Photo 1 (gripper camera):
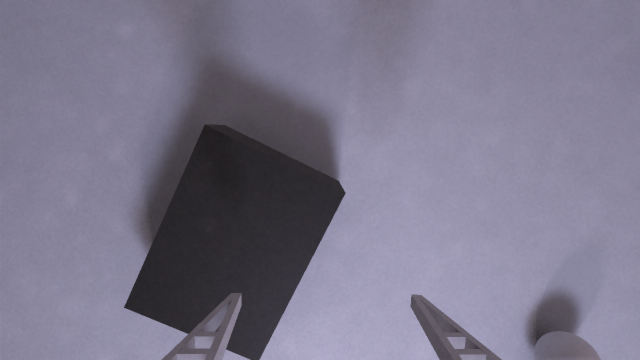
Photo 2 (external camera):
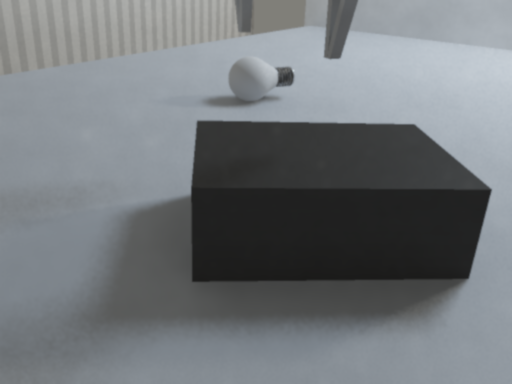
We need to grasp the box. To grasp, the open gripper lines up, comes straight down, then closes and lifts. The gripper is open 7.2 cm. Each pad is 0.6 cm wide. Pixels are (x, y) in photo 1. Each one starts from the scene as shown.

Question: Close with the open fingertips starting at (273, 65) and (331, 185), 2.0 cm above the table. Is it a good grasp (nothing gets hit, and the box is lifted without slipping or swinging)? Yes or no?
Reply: No

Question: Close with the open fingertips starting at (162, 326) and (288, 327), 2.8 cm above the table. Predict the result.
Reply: It slips out as the fingers close.
